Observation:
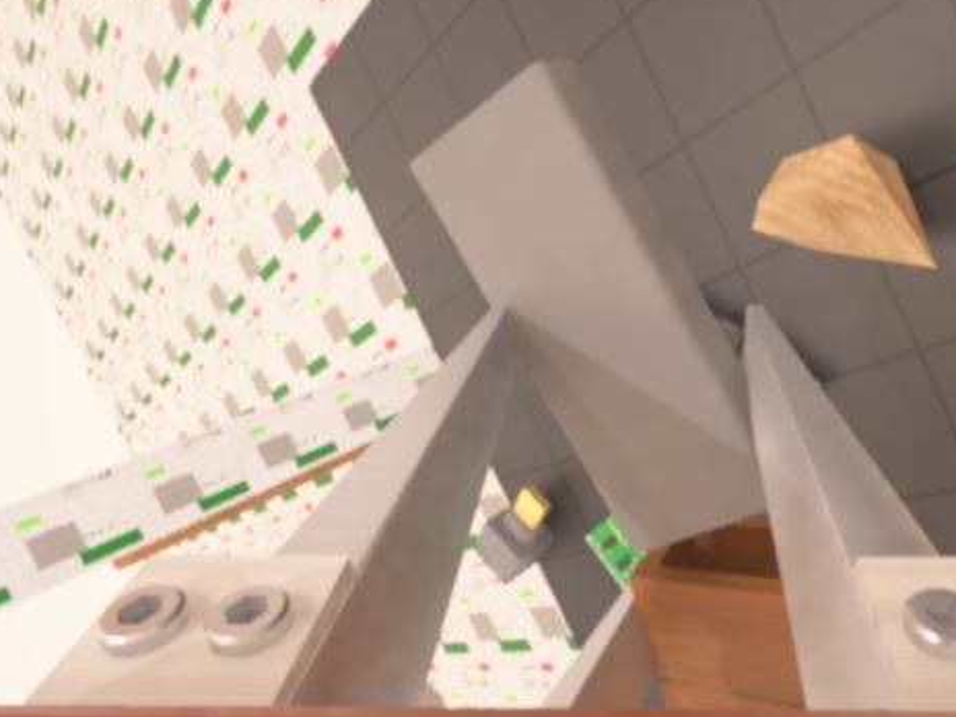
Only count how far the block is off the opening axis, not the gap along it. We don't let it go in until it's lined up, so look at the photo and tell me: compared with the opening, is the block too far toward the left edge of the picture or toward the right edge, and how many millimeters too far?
Toward the left edge, 4.5 mm

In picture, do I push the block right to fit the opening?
Yes

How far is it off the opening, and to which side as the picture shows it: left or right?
4.5 mm to the left

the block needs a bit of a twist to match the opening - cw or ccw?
cw

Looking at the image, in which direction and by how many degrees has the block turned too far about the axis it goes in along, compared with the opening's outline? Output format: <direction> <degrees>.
counterclockwise 8

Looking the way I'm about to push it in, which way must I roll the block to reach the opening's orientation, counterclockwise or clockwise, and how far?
Clockwise, 8°.

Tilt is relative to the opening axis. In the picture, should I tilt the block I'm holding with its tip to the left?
Yes

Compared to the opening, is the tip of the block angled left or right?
Right.

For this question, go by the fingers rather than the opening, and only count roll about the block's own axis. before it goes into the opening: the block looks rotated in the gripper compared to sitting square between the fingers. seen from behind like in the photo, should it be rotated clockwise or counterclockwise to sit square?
counterclockwise

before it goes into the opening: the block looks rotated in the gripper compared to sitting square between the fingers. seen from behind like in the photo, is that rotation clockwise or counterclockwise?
clockwise

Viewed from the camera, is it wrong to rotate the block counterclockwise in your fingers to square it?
No

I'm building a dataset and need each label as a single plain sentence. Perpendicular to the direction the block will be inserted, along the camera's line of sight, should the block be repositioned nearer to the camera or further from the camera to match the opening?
It should be repositioned further from the camera.

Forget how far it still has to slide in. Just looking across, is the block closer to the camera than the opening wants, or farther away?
closer

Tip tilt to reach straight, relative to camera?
11° away from the camera.

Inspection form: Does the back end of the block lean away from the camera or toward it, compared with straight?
The back end leans 11° away from the camera.
